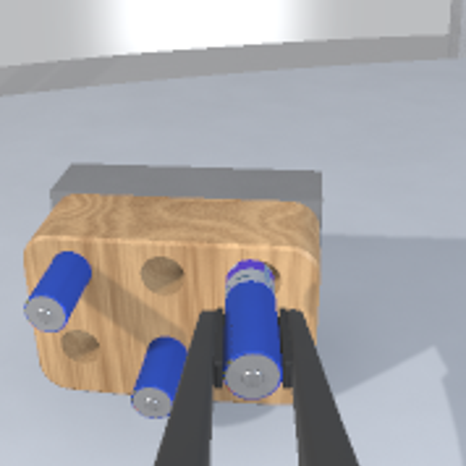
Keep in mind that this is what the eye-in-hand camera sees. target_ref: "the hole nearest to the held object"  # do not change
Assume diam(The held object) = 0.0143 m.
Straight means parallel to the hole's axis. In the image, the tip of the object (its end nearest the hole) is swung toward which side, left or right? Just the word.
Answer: left
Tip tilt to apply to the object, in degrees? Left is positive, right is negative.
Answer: -5°
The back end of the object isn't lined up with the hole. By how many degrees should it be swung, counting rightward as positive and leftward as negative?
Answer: -5°
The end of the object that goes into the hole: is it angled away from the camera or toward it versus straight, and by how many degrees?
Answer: Away from the camera, 4°
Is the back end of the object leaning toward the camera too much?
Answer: Yes
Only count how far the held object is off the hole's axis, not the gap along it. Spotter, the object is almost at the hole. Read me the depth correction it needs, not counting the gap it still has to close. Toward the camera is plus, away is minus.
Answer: -10.5 mm
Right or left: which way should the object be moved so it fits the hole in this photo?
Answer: right
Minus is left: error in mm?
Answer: -2.7 mm
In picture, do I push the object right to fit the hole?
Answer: Yes
